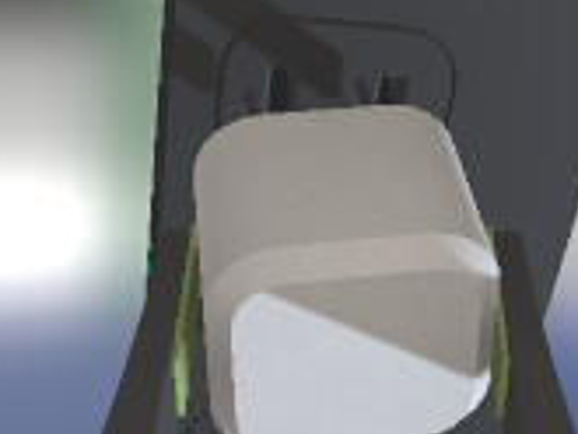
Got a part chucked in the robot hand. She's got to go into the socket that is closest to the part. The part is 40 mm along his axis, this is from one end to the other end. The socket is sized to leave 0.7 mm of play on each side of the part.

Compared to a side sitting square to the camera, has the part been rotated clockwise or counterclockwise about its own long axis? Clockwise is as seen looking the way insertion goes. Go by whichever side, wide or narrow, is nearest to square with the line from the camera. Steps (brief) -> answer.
Across its leading end, its midline runs from (241, 109) to (364, 100)
Square to the camera, that would run from (242, 117) to (364, 92)
So it's rolled about 9° clockwise
Answer: Clockwise

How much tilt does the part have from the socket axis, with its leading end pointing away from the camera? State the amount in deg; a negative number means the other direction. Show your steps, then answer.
If it were straight, the part would be seen about 36° from end-on
It's seen about 35° from end-on
Its rear end leans 36 - 35 = 1° toward the camera, so its leading end points away from the camera
Answer: 1

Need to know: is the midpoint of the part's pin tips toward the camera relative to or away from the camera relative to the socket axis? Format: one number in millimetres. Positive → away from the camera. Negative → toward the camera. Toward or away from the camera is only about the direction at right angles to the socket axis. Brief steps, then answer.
Leading end at (303, 104), socket at (335, 100)
Gap along the axis ≈ 2.2 mm
Pushed straight in, it lands at (303, 93)
Its miss has a component of 9.2 px toward the camera
Scale that way ≈ 6.98 px/mm
Offset = 9.2 / 6.98 = 1.3 mm
Answer: -1.3

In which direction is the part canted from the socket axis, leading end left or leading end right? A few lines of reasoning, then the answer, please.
Leading end at (303, 104)
30 mm back along its center line: (340, 284)
If it were straight, that would be at (311, 290)
The difference has a component of 29.6 px right
At about 10.58 px/mm, that's 29.6 / 10.58 = 2.8 mm
Its rear end leans asin(2.8 / 30) = 5° that way, so its leading end points left
Answer: Left

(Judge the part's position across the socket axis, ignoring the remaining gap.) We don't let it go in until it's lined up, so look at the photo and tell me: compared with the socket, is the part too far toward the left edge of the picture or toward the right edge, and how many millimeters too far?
Toward the left edge, 3.7 mm

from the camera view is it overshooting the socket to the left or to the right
to the left

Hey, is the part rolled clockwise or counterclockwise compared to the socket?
Counterclockwise

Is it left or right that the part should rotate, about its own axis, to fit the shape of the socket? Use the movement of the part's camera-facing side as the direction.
Right

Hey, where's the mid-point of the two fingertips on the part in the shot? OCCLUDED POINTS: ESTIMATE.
(342, 252)

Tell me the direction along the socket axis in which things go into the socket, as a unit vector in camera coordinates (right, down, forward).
[-0.07, -0.56, 0.82]

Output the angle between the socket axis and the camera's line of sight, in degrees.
36

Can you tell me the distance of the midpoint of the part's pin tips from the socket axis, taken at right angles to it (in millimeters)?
3.9
